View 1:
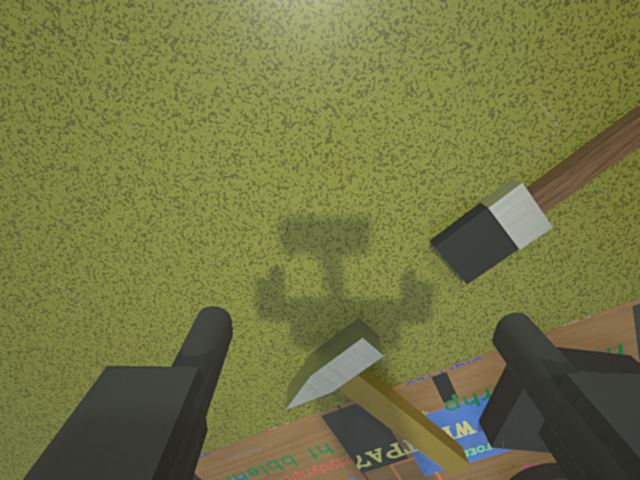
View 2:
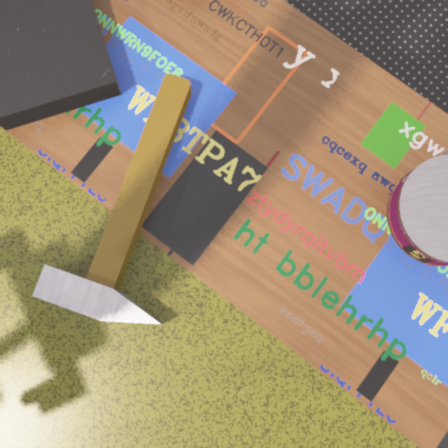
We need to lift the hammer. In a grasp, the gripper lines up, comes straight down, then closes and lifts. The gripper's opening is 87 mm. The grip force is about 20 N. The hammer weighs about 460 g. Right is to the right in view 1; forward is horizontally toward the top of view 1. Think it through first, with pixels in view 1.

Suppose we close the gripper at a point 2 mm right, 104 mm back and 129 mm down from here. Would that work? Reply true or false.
Open fingertips: (285, 324) and (392, 326)
Their height above the table: 13 mm
Way in: clear.
The fingers overlap it by 13 mm from their tips.
They only catch its edge, so the first finger pushes it aside.
Answer: false
